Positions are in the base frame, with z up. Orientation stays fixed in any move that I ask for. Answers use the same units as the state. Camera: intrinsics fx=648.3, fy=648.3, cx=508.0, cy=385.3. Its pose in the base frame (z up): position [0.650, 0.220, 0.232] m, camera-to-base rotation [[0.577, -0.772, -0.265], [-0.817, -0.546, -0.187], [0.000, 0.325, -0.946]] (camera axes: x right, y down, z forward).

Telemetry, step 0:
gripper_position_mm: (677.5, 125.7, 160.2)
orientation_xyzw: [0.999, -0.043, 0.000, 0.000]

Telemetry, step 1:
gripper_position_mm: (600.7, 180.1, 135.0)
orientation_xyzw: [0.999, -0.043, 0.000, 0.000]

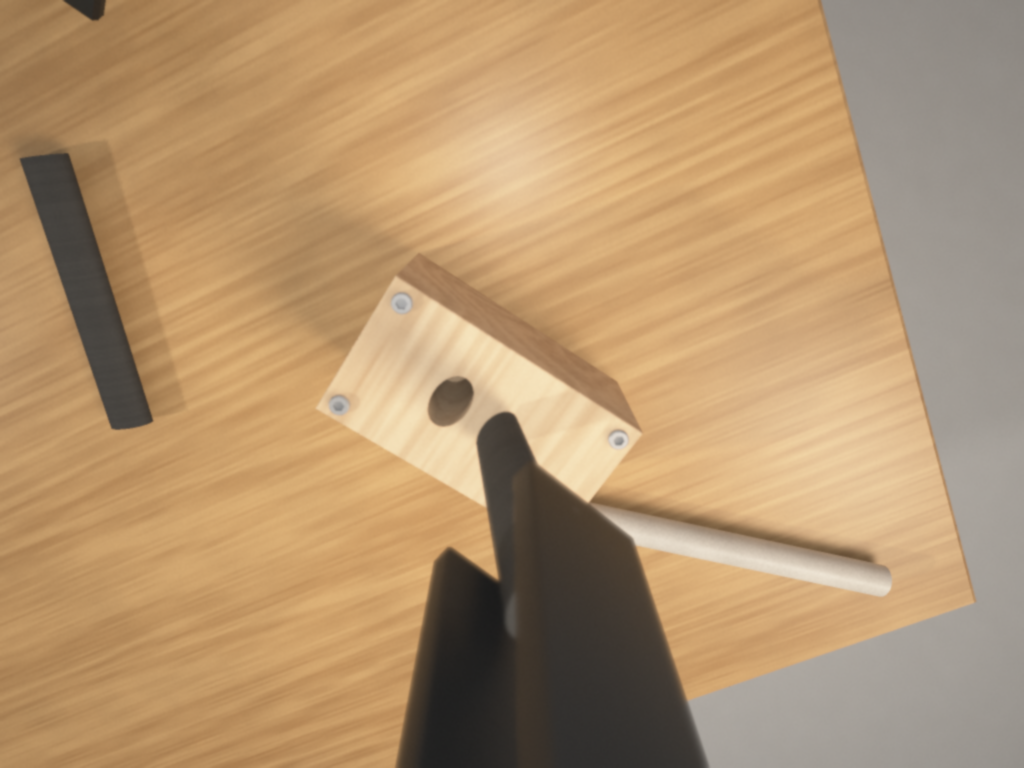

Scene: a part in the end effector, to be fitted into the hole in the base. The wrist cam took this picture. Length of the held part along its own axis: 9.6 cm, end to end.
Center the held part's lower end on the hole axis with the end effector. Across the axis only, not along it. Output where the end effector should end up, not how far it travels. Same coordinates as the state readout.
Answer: (599.4, 196.3, 135.0)
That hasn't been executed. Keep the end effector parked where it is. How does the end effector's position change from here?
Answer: (0.0, 0.0, 0.0)
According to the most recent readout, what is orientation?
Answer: [0.999, -0.043, 0.000, 0.000]
